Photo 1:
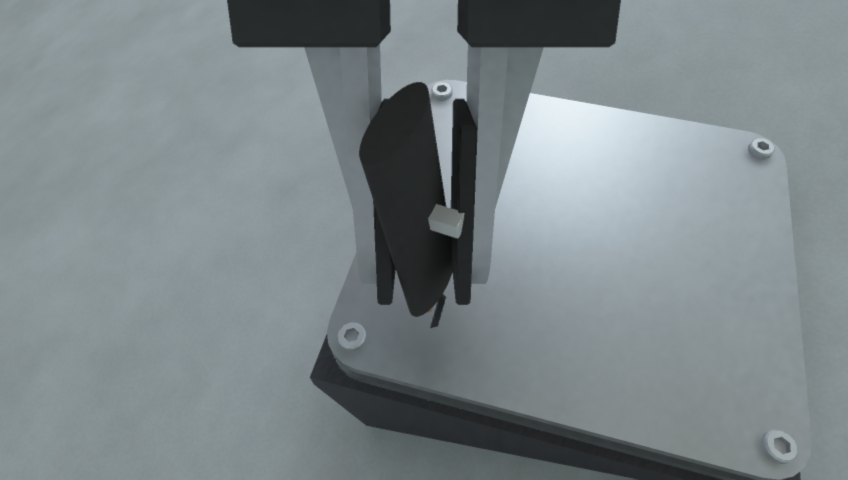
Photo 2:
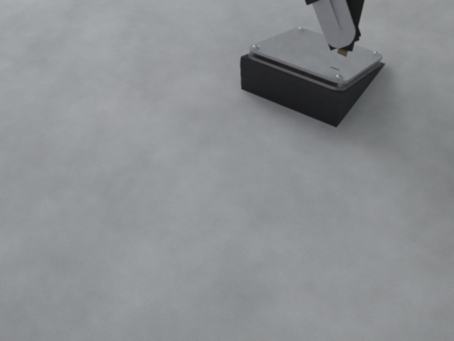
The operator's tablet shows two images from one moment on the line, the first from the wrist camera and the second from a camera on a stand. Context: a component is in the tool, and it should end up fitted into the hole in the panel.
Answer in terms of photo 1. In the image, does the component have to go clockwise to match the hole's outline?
No.
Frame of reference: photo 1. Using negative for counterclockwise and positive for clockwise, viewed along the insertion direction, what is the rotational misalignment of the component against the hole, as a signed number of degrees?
+10°
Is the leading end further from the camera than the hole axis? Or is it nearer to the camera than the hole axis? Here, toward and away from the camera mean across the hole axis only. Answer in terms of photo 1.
nearer
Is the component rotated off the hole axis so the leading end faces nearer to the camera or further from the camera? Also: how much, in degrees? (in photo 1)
nearer, 2 degrees
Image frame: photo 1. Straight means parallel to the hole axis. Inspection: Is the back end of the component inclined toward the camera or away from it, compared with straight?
The back end is inclined 2° away from the camera.
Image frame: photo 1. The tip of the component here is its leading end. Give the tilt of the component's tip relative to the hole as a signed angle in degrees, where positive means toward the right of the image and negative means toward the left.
+6°
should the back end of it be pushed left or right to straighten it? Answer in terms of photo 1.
right
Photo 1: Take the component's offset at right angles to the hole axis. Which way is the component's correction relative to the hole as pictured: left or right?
Right
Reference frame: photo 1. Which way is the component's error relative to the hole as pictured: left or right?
Left
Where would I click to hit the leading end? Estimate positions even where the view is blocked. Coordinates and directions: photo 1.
(435, 296)
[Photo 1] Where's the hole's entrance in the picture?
(438, 310)
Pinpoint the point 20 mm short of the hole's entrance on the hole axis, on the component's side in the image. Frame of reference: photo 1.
(439, 257)
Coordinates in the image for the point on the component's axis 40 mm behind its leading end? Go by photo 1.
(396, 128)
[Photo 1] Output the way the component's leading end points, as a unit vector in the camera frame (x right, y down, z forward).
[0.13, 0.56, 0.82]
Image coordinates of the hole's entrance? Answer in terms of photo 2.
(334, 68)
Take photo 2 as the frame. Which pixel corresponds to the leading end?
(342, 54)
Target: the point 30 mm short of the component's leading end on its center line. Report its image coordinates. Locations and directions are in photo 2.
(351, 12)
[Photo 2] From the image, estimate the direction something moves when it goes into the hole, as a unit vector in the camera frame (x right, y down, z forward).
[-0.14, 0.83, 0.54]
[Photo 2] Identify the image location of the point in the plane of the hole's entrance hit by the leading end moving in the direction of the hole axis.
(338, 69)
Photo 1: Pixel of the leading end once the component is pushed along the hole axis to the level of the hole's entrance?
(435, 322)
